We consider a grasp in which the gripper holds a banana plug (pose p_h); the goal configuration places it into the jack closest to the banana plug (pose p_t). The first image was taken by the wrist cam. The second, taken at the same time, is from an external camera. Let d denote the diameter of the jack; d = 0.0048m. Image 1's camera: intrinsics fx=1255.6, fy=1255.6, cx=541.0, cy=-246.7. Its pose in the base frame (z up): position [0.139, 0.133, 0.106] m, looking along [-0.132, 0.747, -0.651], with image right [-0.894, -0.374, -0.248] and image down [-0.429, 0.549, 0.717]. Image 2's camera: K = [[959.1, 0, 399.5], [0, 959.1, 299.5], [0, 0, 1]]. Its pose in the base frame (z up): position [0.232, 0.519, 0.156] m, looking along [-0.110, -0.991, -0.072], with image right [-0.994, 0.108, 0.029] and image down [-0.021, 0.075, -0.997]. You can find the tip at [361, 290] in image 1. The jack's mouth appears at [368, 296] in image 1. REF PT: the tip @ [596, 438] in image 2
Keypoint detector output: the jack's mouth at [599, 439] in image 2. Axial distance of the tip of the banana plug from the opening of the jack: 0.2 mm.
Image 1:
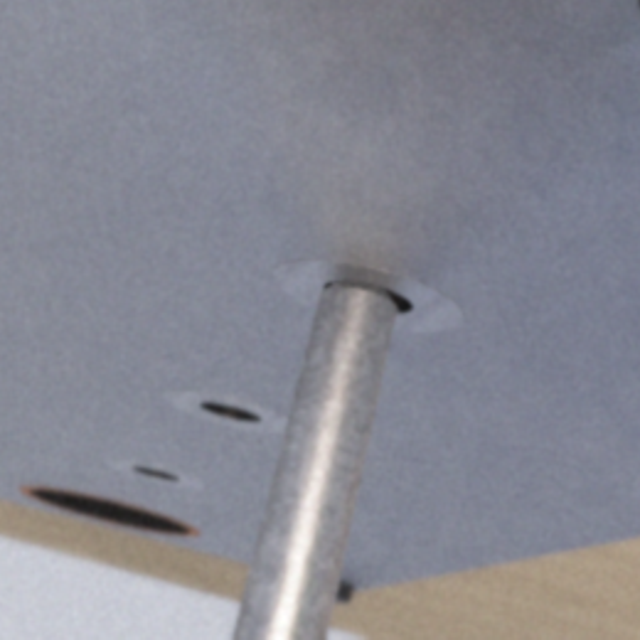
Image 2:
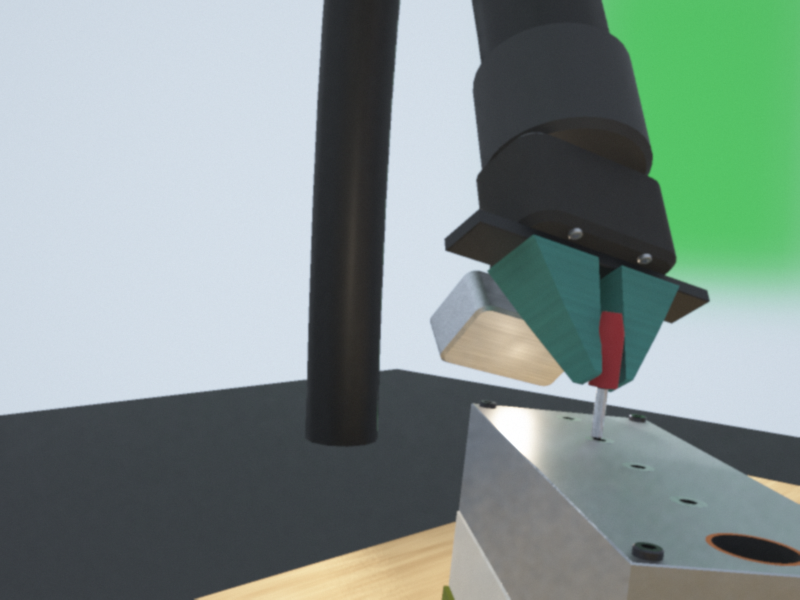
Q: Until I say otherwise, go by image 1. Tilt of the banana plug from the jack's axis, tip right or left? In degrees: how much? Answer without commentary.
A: left, 1°

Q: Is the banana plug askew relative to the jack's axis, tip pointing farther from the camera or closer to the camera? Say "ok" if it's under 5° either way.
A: ok

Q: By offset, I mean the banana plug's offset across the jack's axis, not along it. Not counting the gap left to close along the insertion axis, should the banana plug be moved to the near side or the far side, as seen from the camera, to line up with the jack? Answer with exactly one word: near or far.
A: far

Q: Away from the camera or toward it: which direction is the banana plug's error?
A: Toward the camera.

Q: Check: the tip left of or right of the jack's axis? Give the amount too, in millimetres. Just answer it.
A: left, 0.5 mm
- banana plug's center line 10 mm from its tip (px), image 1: [308, 513]
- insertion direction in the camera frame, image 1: [0.17, -0.75, 0.64]
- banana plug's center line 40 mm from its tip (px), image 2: [610, 324]
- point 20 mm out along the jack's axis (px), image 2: [606, 382]
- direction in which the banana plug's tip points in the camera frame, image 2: [-0.12, 0.99, 0.02]
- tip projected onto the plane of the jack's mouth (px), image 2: [596, 438]
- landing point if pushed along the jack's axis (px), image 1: [362, 286]

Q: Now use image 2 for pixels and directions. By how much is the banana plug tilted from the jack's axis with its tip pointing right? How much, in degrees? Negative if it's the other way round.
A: 0
